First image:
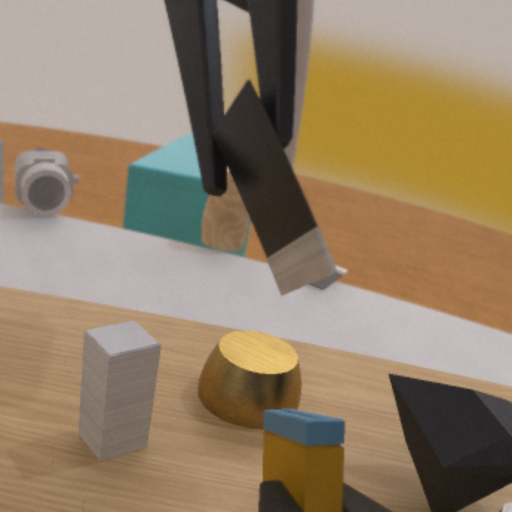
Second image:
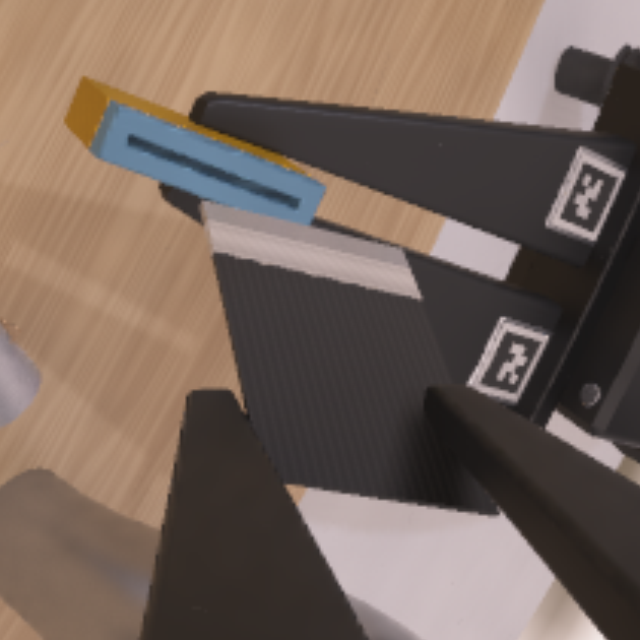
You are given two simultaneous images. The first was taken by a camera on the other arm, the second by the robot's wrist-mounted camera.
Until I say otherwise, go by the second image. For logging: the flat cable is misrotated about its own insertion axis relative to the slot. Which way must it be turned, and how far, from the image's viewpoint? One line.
clockwise 7 degrees
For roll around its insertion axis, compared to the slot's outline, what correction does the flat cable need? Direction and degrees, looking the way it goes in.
Clockwise 7°
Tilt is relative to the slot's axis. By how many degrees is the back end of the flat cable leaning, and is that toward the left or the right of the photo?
8°, toward the left.
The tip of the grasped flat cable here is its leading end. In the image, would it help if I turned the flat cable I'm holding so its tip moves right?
No
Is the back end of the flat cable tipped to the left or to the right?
left
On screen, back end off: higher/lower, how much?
Lower, 20°
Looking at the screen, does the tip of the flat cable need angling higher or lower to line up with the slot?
Lower
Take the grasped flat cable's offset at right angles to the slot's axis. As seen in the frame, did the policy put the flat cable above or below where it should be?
Above
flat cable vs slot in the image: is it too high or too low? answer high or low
high
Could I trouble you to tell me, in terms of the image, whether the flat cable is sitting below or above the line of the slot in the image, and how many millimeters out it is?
Above, 0.7 mm
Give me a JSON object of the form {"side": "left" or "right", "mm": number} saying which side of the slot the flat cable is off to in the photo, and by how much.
{"side": "right", "mm": 2.2}
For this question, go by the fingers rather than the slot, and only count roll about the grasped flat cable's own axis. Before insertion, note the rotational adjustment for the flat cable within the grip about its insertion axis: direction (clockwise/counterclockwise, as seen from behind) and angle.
Counterclockwise, 15°
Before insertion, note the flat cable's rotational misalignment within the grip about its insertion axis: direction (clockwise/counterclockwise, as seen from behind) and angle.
Clockwise, 15°
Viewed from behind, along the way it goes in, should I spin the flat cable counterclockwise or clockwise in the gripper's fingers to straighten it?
counterclockwise
